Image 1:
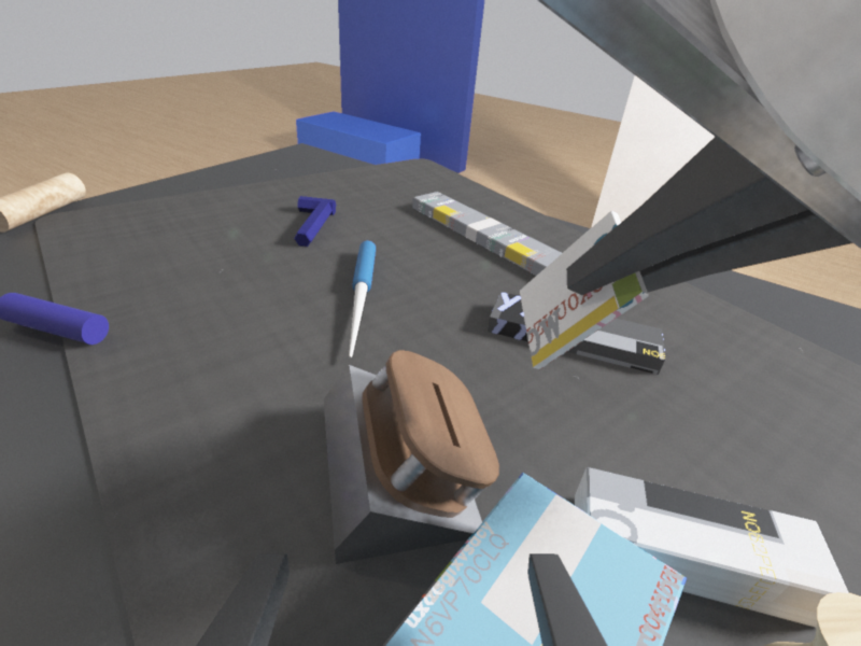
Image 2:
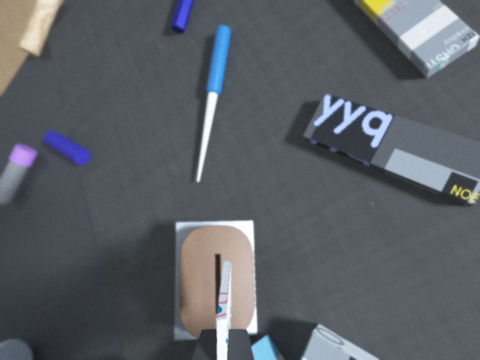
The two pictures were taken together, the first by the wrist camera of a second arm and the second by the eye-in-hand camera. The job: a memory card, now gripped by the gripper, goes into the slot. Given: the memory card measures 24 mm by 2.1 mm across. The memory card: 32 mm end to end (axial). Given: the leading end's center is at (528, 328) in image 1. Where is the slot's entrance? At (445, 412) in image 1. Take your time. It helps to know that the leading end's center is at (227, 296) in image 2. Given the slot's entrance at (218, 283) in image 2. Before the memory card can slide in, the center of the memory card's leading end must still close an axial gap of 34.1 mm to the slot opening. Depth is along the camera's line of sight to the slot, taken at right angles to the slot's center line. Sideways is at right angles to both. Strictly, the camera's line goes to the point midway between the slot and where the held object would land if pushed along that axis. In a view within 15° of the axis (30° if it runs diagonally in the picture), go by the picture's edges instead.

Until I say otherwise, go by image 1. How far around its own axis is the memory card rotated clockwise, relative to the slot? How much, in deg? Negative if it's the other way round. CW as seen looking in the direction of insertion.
0.2
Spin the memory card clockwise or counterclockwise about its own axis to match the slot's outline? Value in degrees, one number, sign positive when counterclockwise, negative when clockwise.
0.2
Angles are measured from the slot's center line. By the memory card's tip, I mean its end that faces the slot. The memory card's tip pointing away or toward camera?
away
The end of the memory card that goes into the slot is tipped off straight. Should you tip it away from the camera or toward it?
toward
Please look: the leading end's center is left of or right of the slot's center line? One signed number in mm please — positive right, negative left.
1
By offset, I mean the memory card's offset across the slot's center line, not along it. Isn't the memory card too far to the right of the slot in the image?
Yes
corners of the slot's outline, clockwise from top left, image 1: (431, 381), (438, 384), (460, 448), (453, 445)
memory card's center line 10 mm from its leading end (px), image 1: (555, 307)
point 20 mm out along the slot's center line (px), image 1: (490, 363)
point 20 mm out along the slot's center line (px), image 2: (221, 288)
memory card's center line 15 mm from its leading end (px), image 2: (225, 324)
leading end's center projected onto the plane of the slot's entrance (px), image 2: (220, 285)
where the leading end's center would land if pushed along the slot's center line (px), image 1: (448, 416)
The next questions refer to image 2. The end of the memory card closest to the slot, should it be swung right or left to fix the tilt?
It should be swung left.
